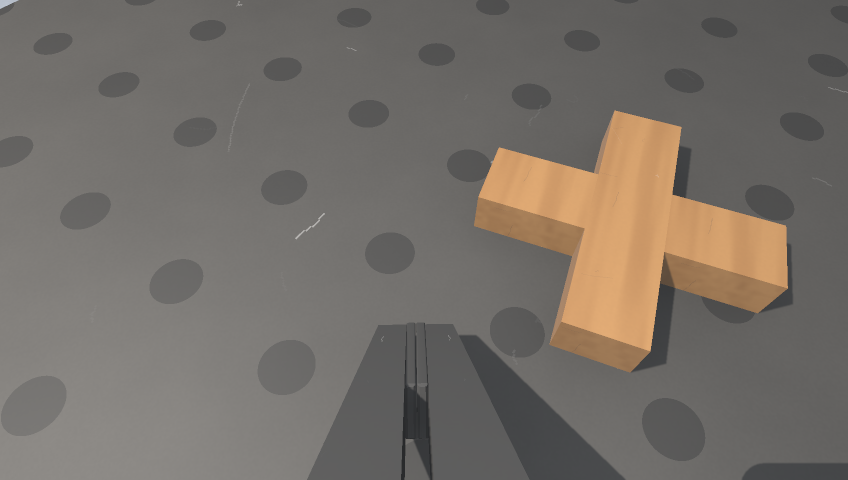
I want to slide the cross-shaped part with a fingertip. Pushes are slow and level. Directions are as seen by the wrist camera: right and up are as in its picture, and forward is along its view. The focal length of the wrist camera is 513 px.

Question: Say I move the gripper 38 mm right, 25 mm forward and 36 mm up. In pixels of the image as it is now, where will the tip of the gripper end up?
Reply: (544, 205)

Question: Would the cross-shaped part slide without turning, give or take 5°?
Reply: No.
